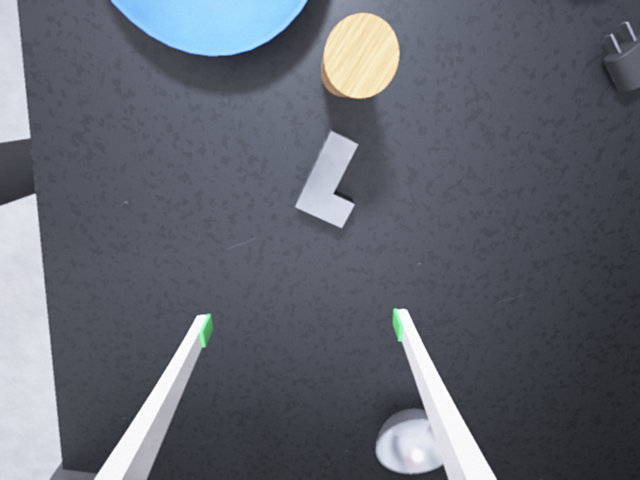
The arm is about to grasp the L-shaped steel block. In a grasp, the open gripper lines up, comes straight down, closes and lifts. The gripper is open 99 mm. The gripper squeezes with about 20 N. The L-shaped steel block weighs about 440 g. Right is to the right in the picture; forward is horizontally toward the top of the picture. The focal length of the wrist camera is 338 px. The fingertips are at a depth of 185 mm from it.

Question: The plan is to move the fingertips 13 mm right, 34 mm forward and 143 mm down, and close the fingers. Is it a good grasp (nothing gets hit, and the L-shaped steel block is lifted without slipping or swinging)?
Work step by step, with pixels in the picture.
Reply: Open fingertips: (266, 191) and (376, 188)
Their height above the table: 27 mm
Way in: clear.
Between the pads: nothing. They close 5 mm short of it.
Answer: No.

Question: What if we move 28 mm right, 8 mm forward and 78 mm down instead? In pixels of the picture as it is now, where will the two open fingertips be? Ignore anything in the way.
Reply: (277, 247) and (409, 243)

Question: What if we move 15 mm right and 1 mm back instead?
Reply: (240, 322) and (420, 317)
